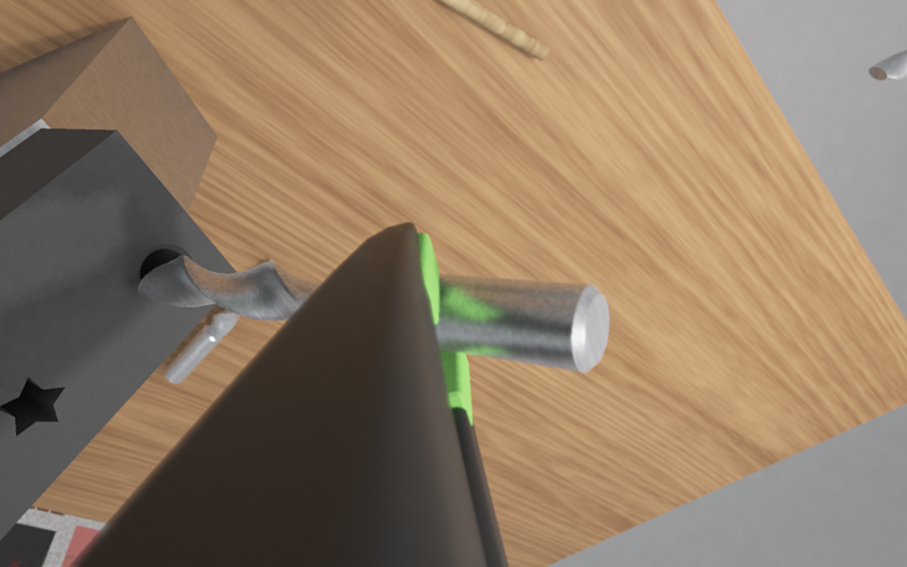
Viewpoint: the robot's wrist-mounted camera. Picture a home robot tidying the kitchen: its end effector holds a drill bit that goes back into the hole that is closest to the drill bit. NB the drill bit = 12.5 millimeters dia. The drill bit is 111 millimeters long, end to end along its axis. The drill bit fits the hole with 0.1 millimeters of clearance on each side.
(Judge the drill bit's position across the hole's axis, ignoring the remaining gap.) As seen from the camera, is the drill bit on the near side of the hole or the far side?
near
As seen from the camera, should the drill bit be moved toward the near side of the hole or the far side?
far
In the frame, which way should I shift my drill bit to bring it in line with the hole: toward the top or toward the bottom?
top
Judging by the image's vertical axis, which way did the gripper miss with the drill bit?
Down
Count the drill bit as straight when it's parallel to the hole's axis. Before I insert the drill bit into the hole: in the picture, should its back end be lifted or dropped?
Dropped
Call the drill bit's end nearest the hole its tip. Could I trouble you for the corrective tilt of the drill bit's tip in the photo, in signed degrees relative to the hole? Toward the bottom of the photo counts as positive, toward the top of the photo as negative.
-5.1°
